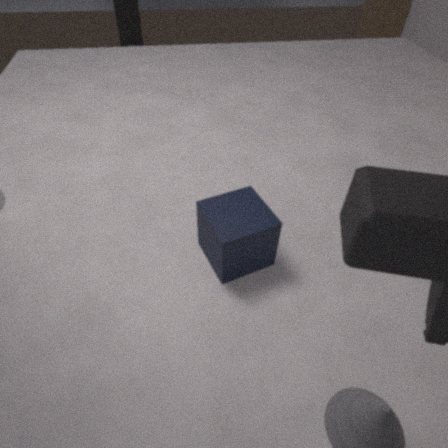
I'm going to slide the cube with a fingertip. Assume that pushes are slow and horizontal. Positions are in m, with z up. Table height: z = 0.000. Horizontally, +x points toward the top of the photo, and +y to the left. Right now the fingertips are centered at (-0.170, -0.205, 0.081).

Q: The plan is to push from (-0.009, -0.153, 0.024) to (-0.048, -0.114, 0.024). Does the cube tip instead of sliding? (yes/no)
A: no
